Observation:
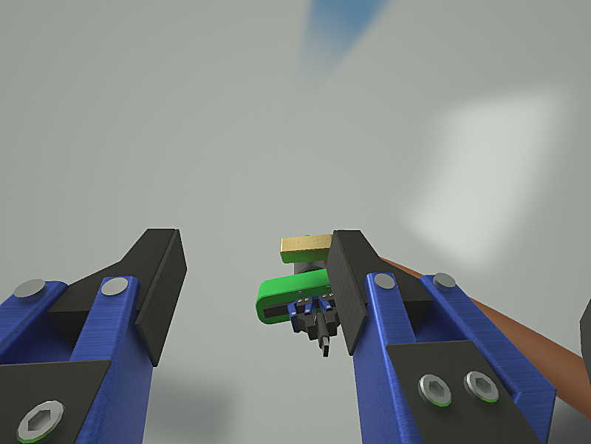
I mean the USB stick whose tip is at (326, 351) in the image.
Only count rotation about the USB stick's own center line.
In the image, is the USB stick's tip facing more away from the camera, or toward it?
toward

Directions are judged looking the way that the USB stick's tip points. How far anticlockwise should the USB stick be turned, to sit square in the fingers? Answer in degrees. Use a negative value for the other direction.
-15
